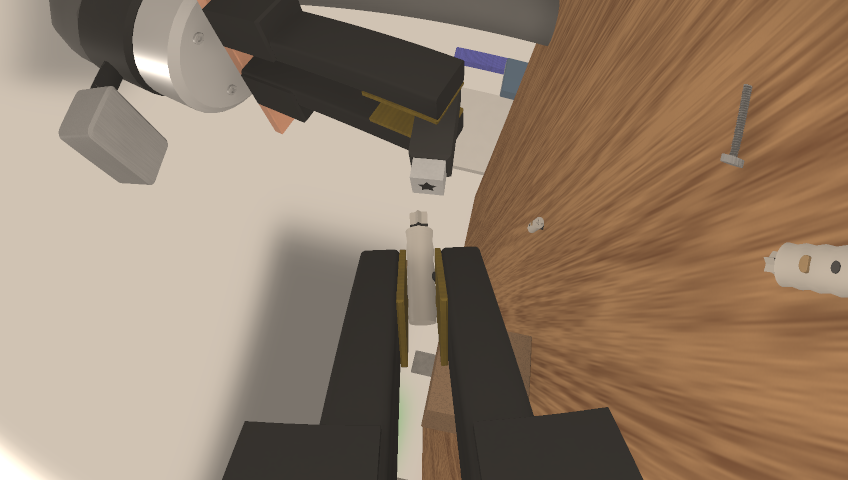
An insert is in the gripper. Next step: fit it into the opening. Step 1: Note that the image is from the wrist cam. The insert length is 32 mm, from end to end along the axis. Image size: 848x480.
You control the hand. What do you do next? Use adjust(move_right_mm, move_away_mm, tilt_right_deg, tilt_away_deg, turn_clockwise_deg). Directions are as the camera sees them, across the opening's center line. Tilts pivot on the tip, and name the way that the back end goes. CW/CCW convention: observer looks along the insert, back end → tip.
adjust(1.3, 0.8, -10, 1, 2)

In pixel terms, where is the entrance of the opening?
(427, 186)

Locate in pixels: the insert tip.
(418, 213)

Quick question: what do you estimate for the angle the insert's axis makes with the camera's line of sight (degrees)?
66.8

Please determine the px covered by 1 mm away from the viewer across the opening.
1.5

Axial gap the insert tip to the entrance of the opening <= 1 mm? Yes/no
No

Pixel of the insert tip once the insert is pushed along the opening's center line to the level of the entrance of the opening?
(423, 184)

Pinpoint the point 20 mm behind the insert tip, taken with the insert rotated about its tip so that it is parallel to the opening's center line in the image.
(408, 279)

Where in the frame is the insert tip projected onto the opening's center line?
(422, 215)
